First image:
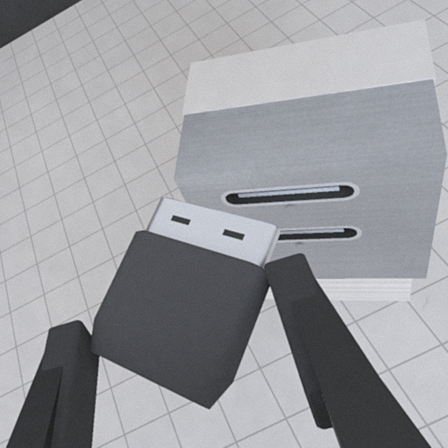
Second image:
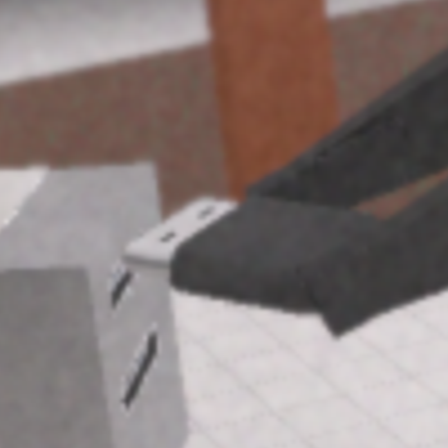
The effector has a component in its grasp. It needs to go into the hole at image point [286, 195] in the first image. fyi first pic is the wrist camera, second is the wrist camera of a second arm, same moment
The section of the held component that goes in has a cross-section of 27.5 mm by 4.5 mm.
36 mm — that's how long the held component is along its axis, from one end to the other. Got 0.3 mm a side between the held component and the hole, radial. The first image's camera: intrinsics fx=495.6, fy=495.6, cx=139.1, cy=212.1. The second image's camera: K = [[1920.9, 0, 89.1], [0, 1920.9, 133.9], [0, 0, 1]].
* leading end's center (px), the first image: x=217, y=213
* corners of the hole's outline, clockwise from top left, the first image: x=223, y=193, x=353, y=184, x=353, y=197, x=228, y=205
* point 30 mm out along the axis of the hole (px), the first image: x=283, y=322
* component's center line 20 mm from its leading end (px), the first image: x=179, y=301
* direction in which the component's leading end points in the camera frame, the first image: [0.42, -0.87, 0.27]
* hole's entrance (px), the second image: x=126, y=270
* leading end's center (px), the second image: x=164, y=233
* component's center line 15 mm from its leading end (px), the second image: x=247, y=247
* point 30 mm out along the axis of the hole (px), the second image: x=301, y=260
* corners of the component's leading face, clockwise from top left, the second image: x=121, y=247, x=204, y=195, x=205, y=220, x=122, y=274
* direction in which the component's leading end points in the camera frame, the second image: [-0.85, -0.12, 0.51]
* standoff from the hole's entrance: 10 mm
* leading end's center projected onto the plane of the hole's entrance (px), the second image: x=102, y=237
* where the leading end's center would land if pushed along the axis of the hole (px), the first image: x=221, y=173
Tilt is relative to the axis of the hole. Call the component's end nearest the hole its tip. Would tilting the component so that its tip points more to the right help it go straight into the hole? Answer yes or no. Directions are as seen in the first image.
no
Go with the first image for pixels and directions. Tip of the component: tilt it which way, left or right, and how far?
17° to the left
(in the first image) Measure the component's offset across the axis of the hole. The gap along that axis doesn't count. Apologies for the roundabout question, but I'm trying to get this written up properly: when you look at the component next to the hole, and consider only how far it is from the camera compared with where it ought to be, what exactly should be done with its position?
Move it farther from the camera
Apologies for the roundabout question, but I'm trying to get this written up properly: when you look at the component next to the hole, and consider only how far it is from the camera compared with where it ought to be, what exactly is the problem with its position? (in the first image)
It's too close to the camera
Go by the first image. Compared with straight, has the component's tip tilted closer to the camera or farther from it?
Closer to the camera.
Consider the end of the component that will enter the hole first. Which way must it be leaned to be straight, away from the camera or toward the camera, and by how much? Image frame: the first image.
Away from the camera, 10°
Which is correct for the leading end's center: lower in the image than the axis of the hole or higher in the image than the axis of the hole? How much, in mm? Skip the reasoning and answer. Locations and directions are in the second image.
6 mm higher
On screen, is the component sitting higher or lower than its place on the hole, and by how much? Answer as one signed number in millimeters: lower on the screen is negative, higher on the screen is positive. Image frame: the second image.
+6 mm
